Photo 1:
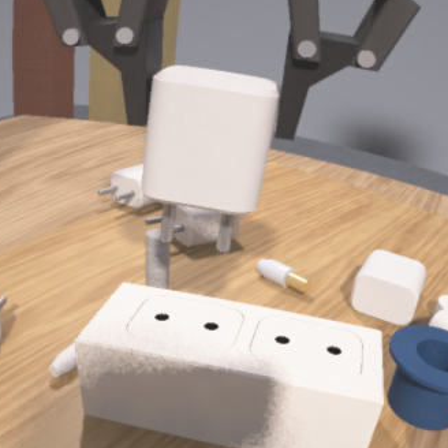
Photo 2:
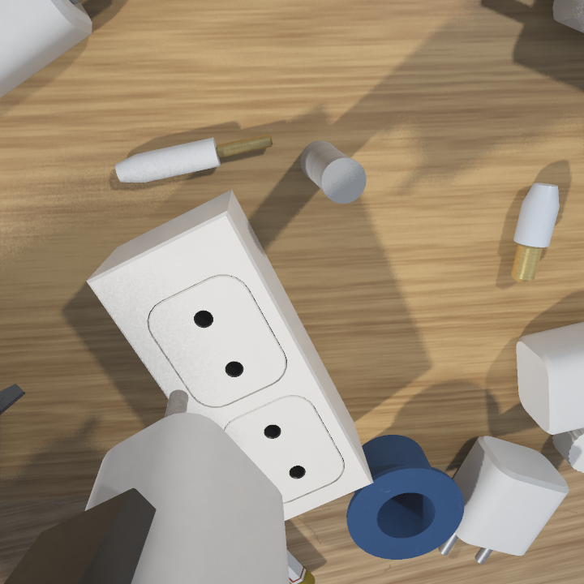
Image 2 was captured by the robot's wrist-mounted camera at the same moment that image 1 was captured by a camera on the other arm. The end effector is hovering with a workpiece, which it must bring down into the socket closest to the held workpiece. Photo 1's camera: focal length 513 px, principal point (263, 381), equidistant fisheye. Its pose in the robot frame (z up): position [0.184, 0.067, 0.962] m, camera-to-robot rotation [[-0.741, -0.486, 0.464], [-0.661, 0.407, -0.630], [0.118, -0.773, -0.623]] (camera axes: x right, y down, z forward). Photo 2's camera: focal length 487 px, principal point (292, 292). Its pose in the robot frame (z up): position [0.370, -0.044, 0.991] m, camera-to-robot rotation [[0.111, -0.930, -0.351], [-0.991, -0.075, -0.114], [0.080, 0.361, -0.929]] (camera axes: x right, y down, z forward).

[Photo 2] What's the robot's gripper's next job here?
Tilt the workpiece's back end 5° toward the viewer, pivoting on its tip. Turn it 7° clockwise, as seen from its back end. Shift the workpiece 1 mm to the right and 4 mm toward the viewer. Then push it straight in.
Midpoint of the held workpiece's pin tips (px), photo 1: (194, 244)
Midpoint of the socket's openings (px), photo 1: (186, 321)
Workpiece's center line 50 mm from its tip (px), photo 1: (217, 95)
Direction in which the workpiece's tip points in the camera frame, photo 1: [-0.19, 0.73, 0.65]
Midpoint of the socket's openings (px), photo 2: (219, 344)
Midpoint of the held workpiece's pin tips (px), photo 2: (203, 422)
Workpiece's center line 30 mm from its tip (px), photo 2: (190, 532)
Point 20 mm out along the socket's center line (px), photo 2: (214, 380)
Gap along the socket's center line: 33 mm
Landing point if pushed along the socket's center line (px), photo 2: (213, 355)
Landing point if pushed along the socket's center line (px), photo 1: (190, 327)
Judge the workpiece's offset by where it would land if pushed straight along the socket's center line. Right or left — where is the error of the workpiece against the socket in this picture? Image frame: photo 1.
Right
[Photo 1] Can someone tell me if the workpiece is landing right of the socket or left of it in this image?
It's landing right of it.
